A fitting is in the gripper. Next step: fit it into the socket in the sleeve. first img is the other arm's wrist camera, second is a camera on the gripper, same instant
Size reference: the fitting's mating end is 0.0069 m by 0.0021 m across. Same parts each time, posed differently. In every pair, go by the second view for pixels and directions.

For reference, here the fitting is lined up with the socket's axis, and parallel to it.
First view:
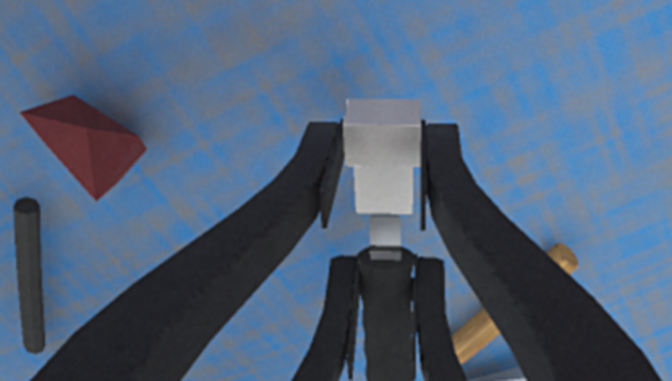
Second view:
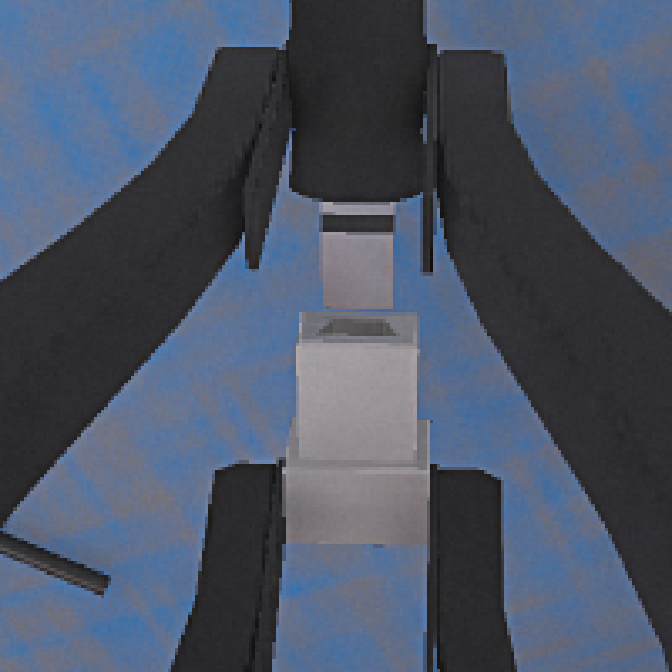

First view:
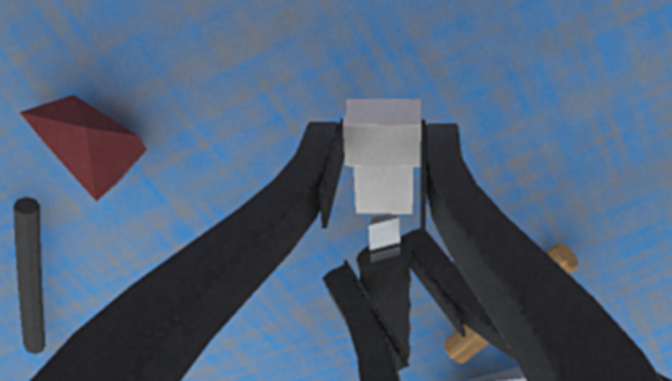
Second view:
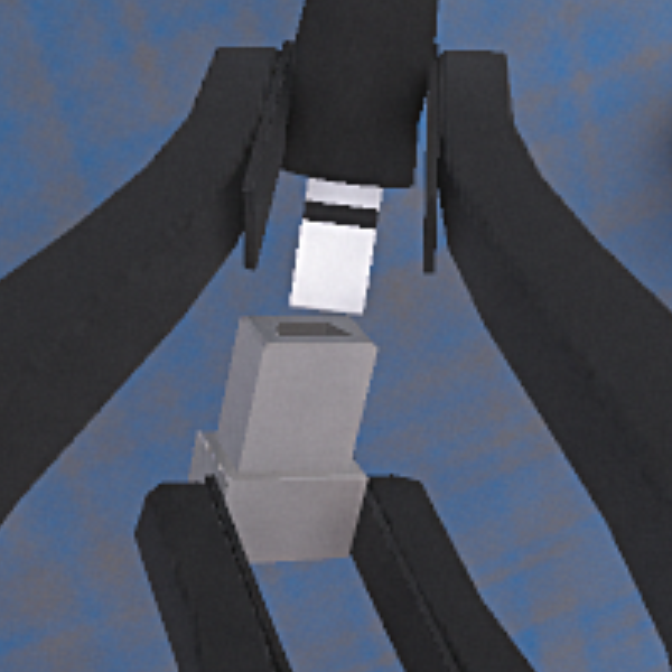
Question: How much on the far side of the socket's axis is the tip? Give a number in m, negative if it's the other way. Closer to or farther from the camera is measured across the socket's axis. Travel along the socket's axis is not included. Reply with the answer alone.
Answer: -0.0008
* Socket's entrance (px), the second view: (309, 329)
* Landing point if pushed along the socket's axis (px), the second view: (319, 334)
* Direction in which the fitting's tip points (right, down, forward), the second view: [-0.15, 0.98, 0.14]

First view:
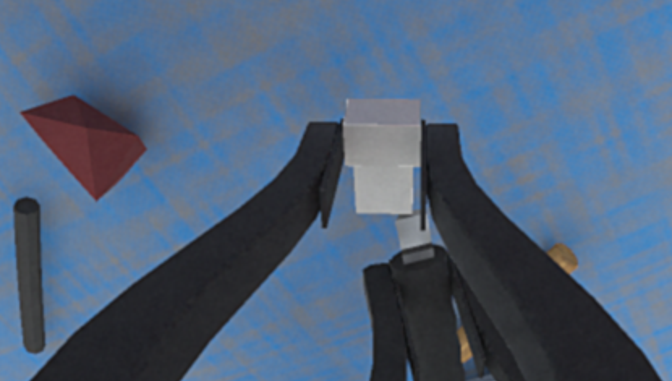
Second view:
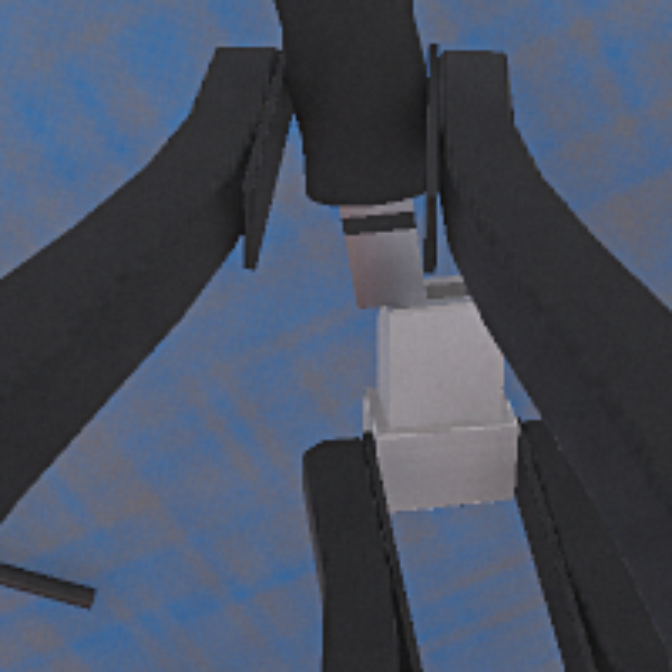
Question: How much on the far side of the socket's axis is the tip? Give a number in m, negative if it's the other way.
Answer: -0.0032
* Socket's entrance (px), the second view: (442, 290)
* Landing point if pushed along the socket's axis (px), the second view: (392, 306)
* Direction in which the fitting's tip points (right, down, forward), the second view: [0.14, 0.90, 0.41]

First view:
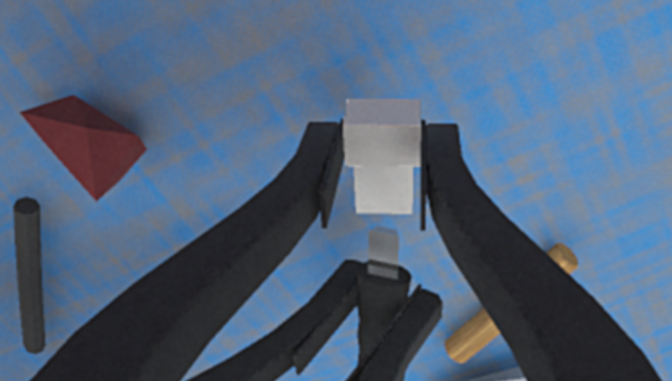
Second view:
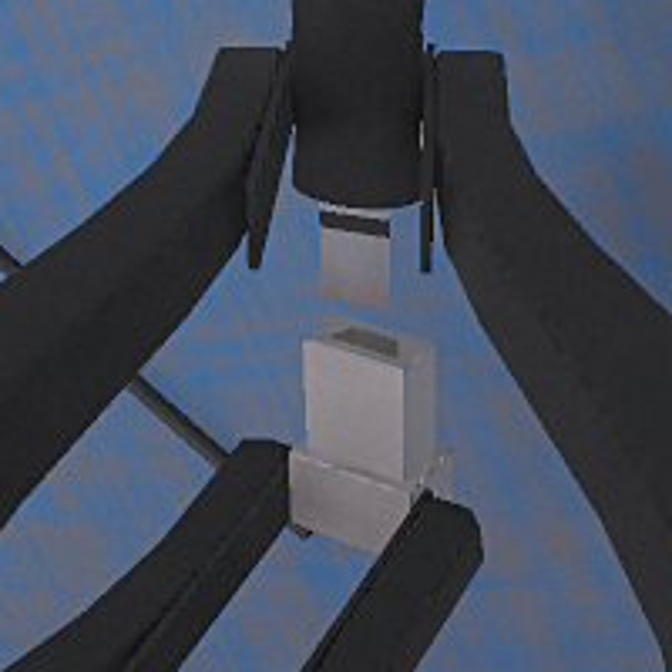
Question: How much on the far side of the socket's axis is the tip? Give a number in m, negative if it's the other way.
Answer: -0.0015
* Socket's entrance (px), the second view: (369, 340)
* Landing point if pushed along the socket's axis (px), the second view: (359, 348)
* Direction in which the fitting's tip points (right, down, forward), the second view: [0.00, 0.89, 0.45]

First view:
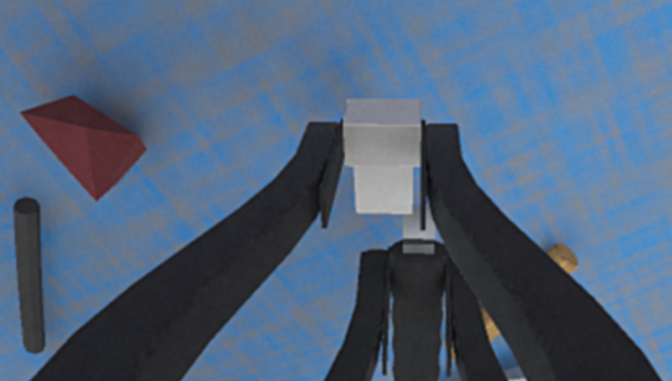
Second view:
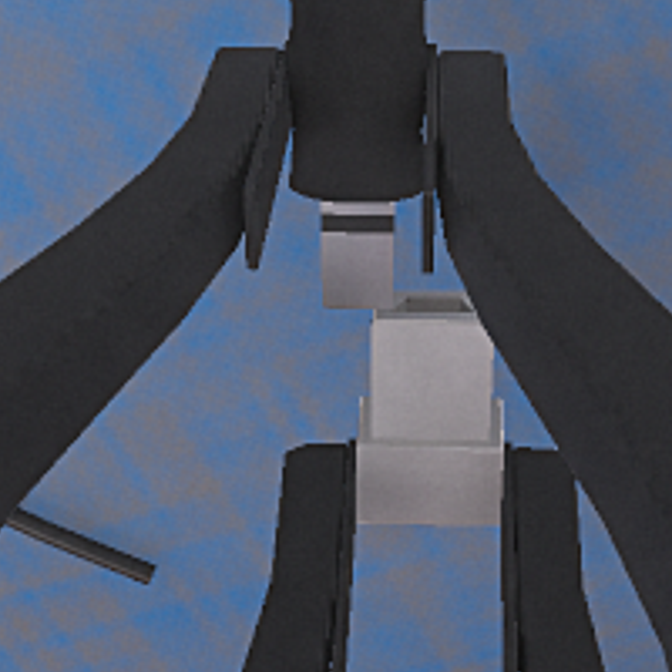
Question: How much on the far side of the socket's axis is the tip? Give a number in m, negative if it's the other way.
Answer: -0.0002
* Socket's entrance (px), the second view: (433, 305)
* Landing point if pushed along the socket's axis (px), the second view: (358, 305)
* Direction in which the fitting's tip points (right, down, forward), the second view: [0.00, 0.92, 0.38]
